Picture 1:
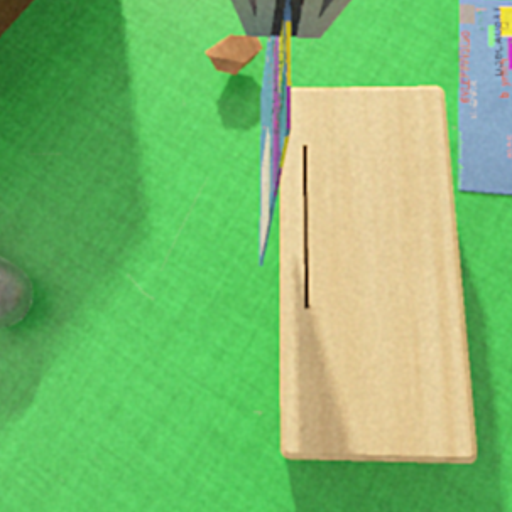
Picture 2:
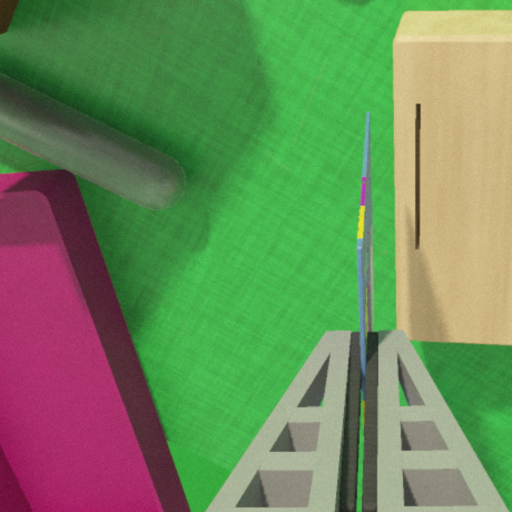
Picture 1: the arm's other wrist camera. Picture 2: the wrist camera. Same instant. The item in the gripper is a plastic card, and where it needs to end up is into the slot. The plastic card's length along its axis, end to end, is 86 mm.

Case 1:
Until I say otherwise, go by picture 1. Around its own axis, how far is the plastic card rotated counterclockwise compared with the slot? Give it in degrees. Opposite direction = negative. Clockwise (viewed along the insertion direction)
0

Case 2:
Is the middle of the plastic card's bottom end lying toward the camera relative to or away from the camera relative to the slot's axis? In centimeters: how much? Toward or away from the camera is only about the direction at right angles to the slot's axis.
Away, 0.66 cm

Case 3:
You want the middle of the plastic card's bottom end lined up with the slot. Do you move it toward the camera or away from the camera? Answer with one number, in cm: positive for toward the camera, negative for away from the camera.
0.66

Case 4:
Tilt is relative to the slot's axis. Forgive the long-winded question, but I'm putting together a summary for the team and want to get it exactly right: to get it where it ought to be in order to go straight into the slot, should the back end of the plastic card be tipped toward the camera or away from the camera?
Toward

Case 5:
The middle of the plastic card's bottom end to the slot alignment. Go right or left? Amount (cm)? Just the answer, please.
Right, 1.28 cm

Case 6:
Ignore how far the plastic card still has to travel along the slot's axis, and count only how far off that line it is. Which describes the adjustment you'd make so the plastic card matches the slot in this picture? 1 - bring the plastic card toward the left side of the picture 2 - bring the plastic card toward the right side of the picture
2
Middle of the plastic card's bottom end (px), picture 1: [261, 176]
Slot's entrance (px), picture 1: [305, 223]
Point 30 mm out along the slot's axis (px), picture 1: [307, 194]
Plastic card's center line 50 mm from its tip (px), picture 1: [274, 93]
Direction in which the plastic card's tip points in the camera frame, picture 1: [-0.02, 0.44, 0.90]
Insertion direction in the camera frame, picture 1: [0.08, 0.38, 0.92]
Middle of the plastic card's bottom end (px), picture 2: [370, 198]
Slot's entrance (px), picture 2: [417, 180]
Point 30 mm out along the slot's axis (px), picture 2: [413, 221]
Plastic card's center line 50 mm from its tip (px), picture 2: [367, 281]
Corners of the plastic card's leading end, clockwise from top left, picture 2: [366, 116], [369, 116], [373, 272], [371, 272]
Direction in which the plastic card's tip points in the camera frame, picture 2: [0.01, -0.37, 0.93]
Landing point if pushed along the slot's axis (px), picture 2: [379, 162]
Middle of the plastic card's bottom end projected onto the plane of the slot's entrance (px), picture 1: [265, 205]

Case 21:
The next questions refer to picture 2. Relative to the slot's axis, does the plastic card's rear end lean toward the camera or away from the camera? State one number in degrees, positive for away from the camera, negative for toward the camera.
-4

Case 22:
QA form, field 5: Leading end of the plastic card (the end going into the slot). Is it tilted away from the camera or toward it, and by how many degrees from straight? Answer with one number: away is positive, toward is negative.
4°

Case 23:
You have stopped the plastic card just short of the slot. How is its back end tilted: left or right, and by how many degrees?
Right, 5°
